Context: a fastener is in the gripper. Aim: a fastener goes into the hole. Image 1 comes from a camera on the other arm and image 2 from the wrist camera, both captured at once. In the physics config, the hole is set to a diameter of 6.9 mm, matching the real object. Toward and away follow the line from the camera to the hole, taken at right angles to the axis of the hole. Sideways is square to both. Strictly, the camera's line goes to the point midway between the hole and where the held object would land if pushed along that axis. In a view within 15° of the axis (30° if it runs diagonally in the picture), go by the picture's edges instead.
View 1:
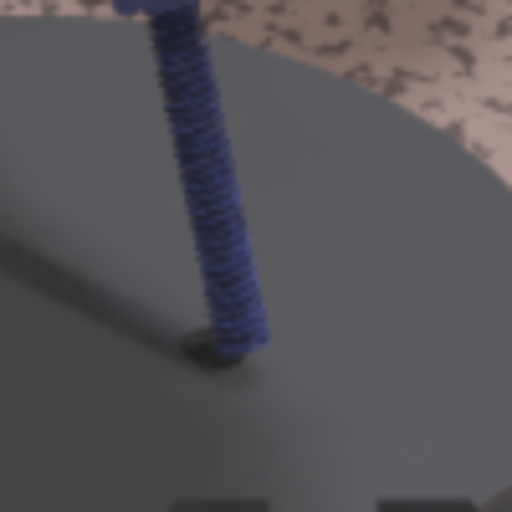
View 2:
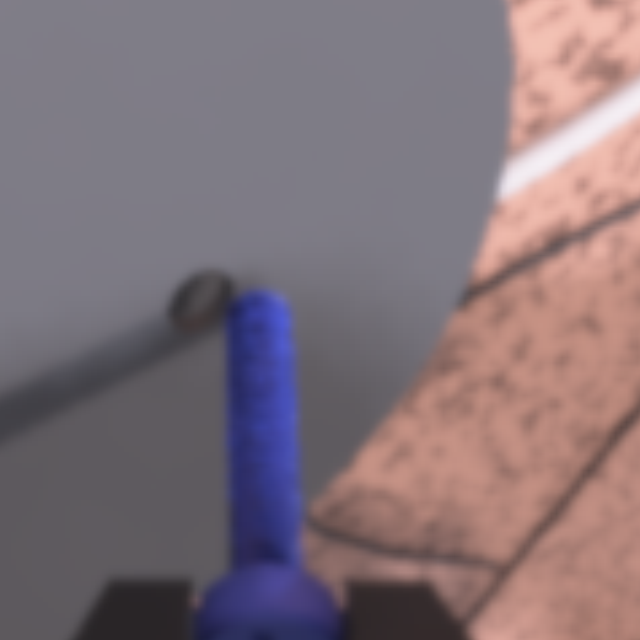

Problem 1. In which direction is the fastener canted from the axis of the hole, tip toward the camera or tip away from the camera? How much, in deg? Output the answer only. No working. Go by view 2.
16 degrees away
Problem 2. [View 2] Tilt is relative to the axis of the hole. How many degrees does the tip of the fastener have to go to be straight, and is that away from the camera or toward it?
16°, toward the camera
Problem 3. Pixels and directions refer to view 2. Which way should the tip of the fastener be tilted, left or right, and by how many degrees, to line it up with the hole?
Left, 24 degrees
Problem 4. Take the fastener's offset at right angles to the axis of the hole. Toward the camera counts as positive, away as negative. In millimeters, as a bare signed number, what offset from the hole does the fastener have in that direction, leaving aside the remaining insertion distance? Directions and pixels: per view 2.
-3
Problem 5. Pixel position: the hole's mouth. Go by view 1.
[213, 347]
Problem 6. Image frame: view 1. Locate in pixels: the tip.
[243, 345]
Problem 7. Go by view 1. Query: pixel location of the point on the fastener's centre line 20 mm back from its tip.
[204, 159]
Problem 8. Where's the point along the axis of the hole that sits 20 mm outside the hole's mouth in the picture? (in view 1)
[246, 190]
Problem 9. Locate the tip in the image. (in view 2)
[258, 313]
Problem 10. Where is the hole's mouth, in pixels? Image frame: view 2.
[201, 301]
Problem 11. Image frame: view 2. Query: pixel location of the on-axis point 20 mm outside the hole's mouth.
[314, 434]
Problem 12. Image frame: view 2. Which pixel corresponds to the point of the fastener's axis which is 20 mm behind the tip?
[262, 467]
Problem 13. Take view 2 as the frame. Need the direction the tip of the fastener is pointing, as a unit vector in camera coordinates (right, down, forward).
[0.00, -0.67, 0.74]
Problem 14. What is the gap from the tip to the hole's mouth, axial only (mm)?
3
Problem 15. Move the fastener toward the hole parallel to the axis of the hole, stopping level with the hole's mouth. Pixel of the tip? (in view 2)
[240, 293]
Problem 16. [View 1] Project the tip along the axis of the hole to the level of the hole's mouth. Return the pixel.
[238, 370]
